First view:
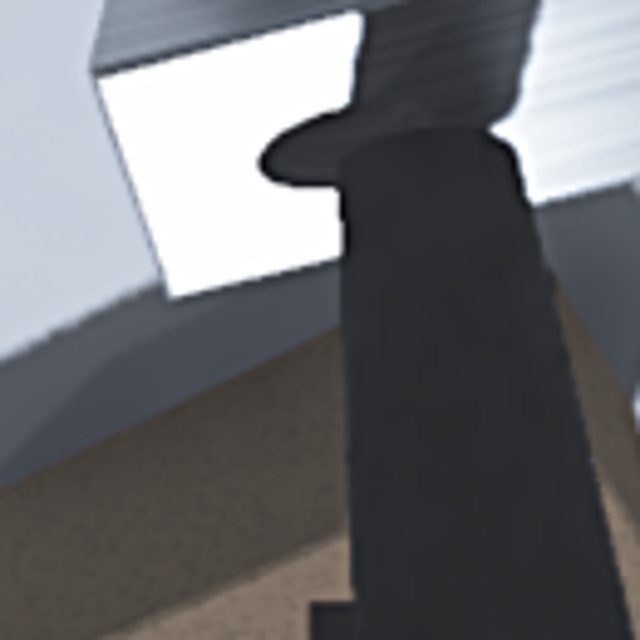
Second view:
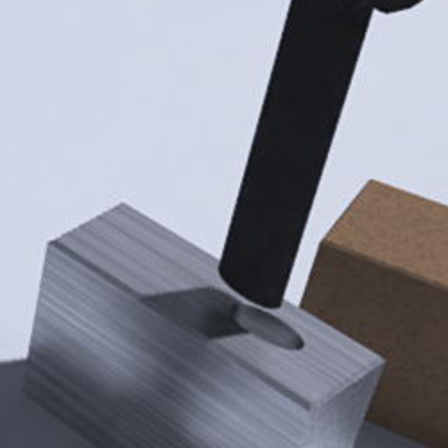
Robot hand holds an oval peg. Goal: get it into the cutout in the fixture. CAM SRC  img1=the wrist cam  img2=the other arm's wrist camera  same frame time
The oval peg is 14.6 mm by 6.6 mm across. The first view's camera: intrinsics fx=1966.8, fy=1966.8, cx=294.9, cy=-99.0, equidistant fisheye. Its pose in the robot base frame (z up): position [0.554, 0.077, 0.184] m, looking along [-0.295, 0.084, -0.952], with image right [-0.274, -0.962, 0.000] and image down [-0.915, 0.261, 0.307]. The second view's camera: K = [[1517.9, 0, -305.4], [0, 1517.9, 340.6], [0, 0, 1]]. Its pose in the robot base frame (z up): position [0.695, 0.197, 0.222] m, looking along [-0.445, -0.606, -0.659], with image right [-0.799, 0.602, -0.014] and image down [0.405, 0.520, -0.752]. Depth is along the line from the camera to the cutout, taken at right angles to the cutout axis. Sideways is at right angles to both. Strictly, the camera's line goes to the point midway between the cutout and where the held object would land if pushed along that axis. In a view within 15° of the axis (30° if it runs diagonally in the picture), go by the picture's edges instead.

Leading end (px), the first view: (427, 166)
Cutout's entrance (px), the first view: (346, 146)
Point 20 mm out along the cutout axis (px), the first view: (353, 265)
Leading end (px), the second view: (249, 286)
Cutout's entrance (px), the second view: (266, 326)
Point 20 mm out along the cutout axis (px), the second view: (293, 238)
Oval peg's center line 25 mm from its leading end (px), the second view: (282, 173)
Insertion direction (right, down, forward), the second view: [0.01, 0.75, 0.66]
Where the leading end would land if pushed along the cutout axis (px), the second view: (243, 307)
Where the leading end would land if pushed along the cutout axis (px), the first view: (423, 139)
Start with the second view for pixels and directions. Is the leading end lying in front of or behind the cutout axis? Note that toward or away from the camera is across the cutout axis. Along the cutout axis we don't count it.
Behind
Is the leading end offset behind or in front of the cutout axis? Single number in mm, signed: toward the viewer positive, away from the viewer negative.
-3.8
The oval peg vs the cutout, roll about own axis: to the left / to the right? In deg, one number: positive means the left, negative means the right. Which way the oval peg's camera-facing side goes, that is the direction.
8
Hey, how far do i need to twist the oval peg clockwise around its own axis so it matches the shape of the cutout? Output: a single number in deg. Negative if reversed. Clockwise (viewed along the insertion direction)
-8
